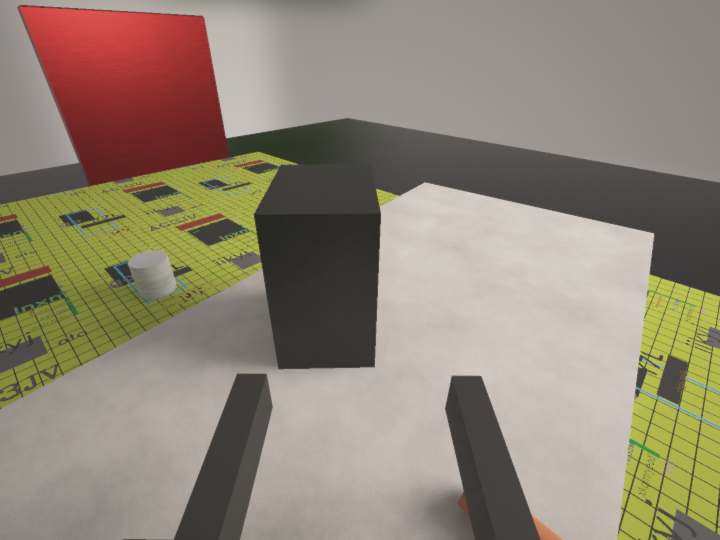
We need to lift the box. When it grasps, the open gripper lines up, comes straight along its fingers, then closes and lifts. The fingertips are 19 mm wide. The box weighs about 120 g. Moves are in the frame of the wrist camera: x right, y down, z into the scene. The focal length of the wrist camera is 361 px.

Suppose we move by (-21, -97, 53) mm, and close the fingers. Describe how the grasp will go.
It's held firmly, and lifts cleanly.

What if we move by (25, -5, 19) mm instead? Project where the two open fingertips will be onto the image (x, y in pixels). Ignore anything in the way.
(337, 364) and (493, 366)

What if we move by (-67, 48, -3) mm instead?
(96, 517) and (277, 518)
